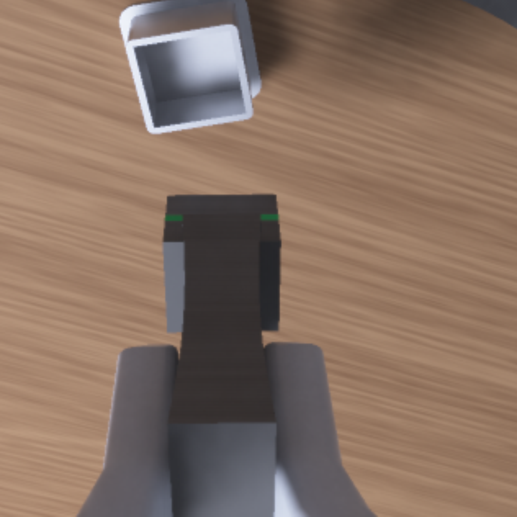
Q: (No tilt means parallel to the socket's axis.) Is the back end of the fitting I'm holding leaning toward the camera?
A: Yes.
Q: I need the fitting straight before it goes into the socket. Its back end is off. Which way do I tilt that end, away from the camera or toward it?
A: Away from the camera.
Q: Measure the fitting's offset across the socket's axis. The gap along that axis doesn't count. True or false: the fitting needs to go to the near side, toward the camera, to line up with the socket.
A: True
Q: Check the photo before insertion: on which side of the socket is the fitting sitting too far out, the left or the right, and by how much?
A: The right, 5.3 mm
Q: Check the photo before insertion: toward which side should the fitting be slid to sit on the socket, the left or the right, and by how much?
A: The left, 5.3 mm
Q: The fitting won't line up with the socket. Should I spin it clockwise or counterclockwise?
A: Spin it 9° counterclockwise.
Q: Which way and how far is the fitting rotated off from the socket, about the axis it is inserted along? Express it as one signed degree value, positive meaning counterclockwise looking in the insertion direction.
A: -9°
